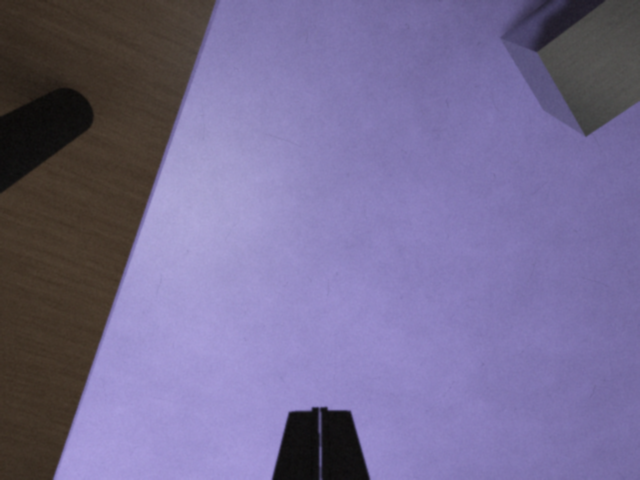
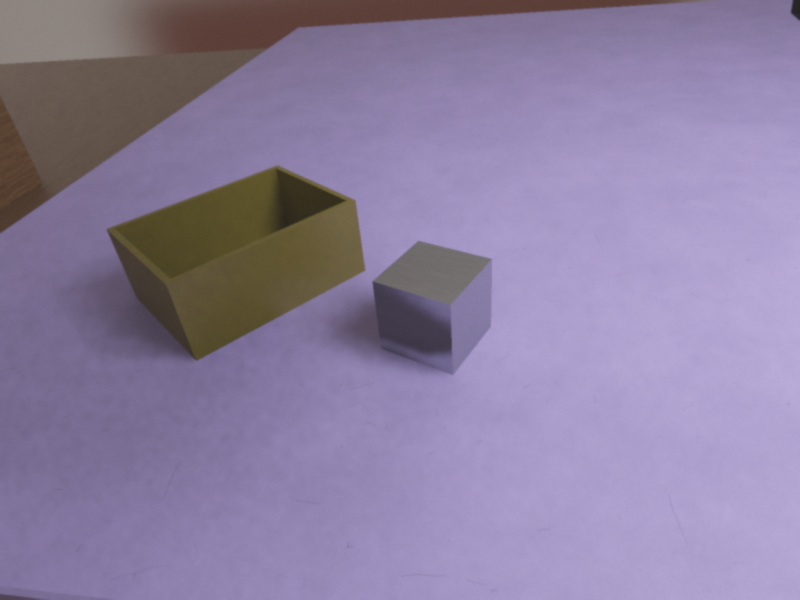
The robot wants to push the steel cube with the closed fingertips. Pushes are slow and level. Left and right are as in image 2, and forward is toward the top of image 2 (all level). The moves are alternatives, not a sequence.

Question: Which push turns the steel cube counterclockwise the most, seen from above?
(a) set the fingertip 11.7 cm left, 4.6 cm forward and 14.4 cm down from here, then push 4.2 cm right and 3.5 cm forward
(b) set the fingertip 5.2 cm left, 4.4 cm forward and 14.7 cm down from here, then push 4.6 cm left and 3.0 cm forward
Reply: (a)

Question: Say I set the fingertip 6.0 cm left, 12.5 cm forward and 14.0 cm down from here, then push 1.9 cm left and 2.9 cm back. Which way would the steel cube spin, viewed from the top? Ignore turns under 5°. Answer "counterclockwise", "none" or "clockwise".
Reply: clockwise

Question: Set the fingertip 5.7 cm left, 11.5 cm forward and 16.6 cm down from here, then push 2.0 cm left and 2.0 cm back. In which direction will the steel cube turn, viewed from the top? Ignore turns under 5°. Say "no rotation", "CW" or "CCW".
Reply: CW
